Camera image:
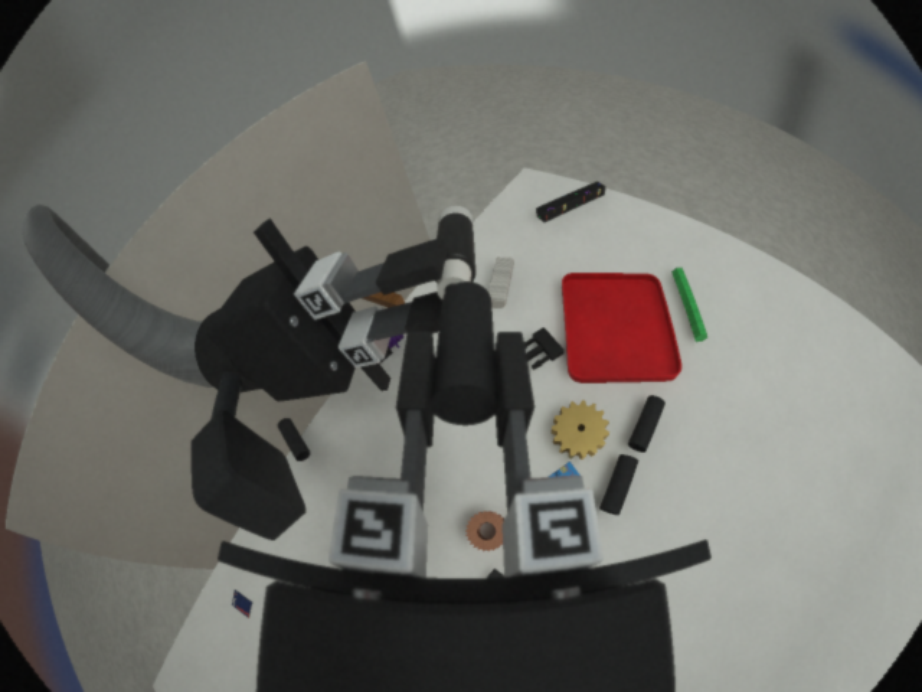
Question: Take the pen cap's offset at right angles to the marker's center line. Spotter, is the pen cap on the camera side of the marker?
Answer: Yes

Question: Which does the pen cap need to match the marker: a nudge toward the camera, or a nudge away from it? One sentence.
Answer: It needs a nudge away from the camera.

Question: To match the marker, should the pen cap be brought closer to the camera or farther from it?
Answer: Farther

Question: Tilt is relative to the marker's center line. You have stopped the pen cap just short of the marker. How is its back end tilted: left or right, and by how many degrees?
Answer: Left, 2°

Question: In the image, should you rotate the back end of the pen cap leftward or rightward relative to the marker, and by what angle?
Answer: Rightward, 2°

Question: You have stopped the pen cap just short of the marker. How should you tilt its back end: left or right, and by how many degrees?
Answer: Right, 2°

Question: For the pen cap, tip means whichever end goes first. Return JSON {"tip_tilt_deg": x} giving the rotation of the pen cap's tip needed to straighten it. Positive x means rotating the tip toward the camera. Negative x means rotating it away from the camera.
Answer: {"tip_tilt_deg": 3}

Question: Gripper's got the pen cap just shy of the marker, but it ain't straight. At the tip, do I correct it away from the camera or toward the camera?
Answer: Toward

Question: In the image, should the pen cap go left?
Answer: Yes

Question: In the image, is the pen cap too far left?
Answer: No
